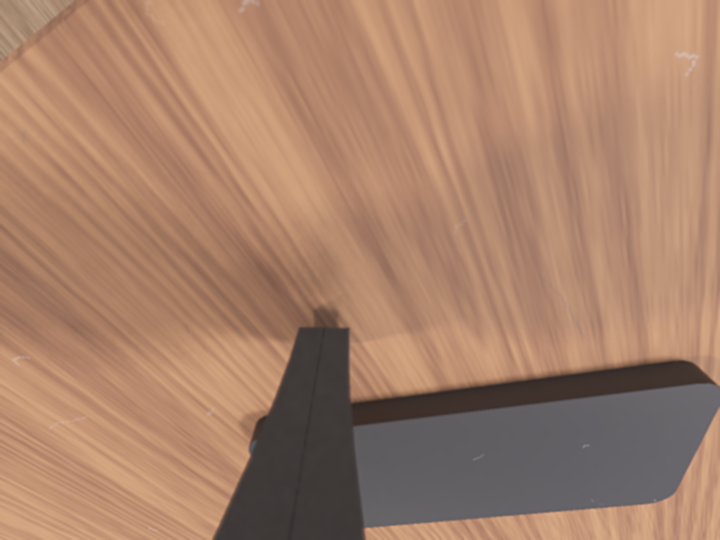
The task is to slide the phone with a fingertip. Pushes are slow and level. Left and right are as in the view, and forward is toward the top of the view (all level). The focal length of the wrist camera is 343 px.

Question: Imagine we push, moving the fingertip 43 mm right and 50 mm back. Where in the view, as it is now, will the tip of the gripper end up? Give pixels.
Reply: (452, 445)

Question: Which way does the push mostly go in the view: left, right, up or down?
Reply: right

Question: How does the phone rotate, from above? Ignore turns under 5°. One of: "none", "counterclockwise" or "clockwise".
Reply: none

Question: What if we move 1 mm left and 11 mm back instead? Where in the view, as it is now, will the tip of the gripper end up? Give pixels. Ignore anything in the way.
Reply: (323, 368)

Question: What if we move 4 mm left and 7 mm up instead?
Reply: (309, 358)

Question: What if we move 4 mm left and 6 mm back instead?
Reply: (312, 353)
